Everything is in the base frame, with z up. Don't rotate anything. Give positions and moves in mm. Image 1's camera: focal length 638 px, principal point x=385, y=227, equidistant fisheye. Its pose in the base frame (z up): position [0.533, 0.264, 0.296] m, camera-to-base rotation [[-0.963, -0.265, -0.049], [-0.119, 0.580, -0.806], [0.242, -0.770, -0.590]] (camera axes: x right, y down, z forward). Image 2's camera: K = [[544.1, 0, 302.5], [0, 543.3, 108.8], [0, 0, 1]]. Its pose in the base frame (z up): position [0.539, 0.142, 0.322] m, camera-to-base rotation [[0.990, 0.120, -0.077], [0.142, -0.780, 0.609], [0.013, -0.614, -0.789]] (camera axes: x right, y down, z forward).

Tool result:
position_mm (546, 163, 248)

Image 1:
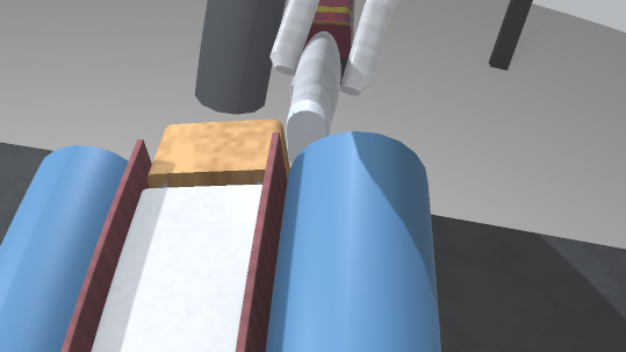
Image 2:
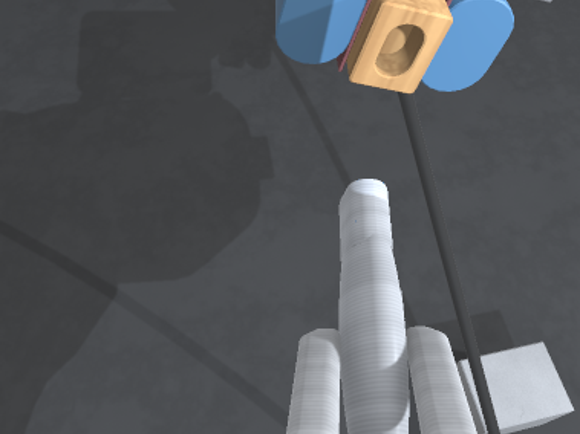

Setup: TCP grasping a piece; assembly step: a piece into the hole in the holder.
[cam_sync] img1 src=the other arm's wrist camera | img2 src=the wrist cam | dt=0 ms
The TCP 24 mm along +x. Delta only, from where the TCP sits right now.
(24, 0, 0)
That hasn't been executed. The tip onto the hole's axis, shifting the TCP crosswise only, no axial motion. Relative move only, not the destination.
(7, 3, 11)
